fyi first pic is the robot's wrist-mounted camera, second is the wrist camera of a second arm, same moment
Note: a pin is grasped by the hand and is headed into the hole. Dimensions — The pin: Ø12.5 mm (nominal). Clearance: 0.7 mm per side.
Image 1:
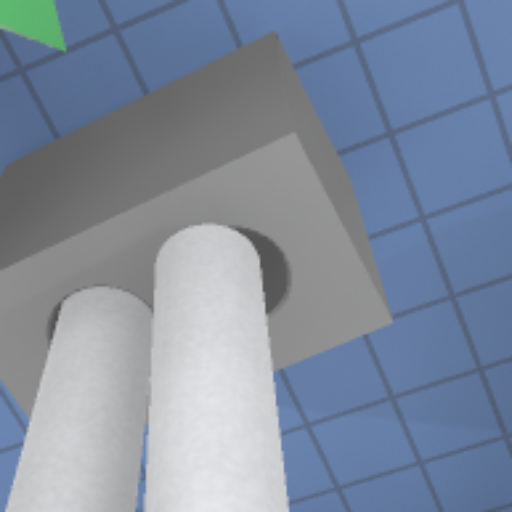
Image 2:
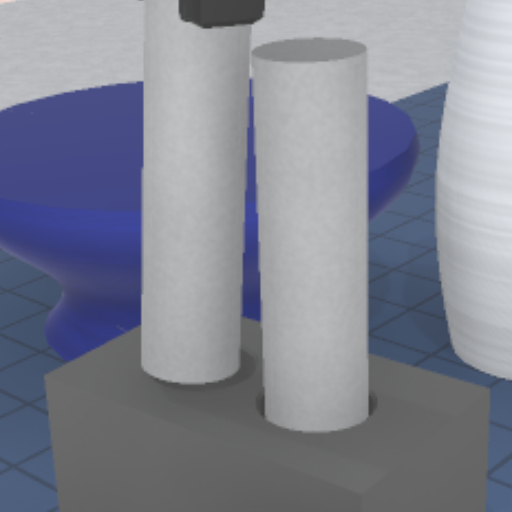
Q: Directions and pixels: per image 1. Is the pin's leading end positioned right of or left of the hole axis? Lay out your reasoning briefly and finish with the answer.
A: Tip at (207, 268), hole at (231, 280)
Gap along the axis ≈ 2.0 mm
Pushed straight in, it lands at (207, 260)
Its miss has a component of 23.3 px left
Scale that way ≈ 8.23 px/mm
Offset = 23.3 / 8.23 = 2.8 mm
=> left

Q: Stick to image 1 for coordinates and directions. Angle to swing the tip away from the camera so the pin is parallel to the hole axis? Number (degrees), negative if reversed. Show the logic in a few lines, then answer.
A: If it were straight, the pin would be seen about 30° from end-on
It's seen about 35° from end-on
Its tail end leans 35 - 30 = 5° farther from the camera, so its tip points closer to the camera
=> 5

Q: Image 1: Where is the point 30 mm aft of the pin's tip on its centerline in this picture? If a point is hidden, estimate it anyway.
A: (214, 457)

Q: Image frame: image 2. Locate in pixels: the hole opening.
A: (202, 364)

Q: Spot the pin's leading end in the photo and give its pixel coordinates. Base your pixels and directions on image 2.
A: (190, 363)

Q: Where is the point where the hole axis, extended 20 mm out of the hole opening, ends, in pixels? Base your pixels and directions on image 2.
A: (194, 220)

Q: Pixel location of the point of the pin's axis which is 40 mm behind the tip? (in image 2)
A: (197, 49)

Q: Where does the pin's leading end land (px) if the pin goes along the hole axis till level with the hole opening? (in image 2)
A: (191, 377)
